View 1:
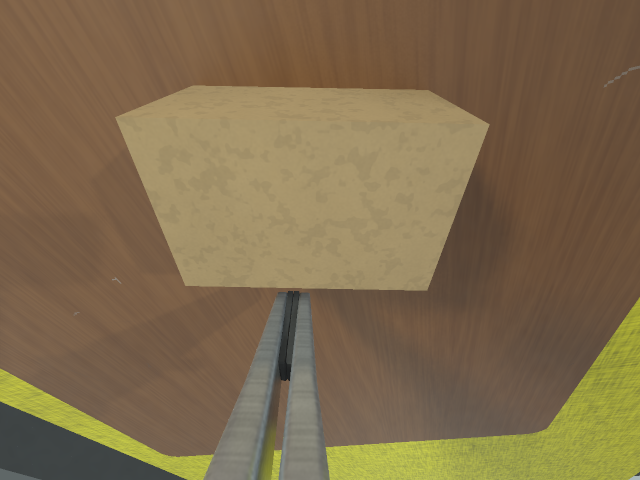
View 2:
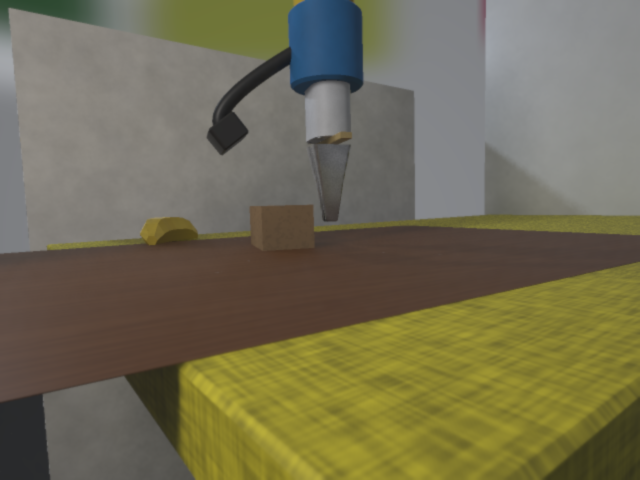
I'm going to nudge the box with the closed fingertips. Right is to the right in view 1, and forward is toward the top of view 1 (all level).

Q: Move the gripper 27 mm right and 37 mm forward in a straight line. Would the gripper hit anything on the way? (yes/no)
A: yes
